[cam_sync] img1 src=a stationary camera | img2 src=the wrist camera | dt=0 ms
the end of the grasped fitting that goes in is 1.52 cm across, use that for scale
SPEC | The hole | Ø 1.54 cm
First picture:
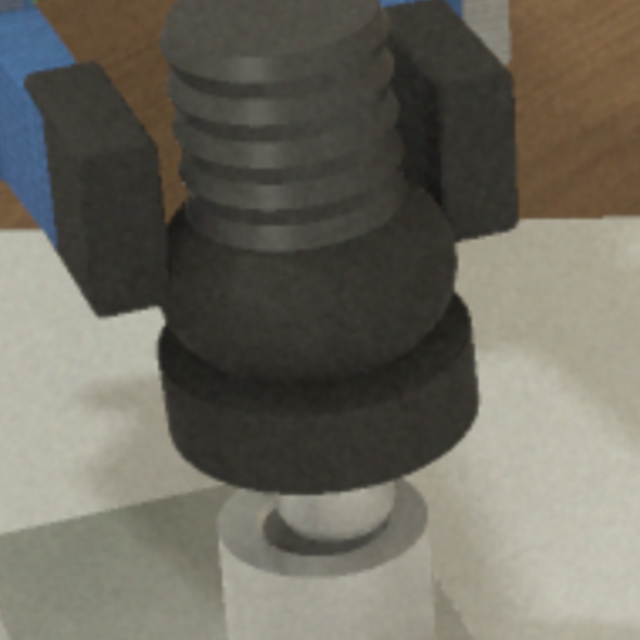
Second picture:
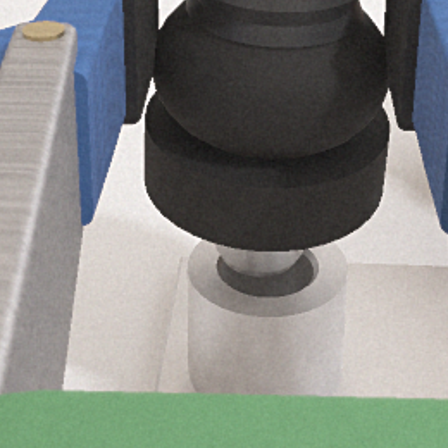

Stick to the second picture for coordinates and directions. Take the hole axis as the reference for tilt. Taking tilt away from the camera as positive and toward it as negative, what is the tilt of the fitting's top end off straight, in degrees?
-2.2°

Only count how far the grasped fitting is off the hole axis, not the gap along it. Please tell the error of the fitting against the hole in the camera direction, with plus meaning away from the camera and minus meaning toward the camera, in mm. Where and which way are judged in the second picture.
+1.7 mm

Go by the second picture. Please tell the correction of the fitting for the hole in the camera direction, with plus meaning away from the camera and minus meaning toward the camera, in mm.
-1.7 mm

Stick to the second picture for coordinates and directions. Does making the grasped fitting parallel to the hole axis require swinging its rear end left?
Yes
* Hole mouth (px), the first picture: [323, 518]
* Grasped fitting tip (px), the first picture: [338, 513]
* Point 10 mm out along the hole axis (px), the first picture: [318, 453]
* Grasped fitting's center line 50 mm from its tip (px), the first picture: [291, 161]
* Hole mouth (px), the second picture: [267, 265]
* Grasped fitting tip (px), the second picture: [259, 252]
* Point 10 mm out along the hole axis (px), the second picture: [269, 214]
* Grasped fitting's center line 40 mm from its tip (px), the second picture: [272, 38]
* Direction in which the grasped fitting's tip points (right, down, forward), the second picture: [-0.06, 0.91, 0.40]
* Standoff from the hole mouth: 0.14 cm
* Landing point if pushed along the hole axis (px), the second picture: [258, 259]
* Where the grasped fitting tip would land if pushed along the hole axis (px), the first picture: [338, 522]

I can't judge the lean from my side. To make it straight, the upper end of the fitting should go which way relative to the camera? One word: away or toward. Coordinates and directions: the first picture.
toward

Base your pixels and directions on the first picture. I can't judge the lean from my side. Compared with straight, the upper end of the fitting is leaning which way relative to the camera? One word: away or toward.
away

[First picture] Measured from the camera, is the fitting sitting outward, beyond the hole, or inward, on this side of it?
Inward

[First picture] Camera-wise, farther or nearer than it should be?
Nearer
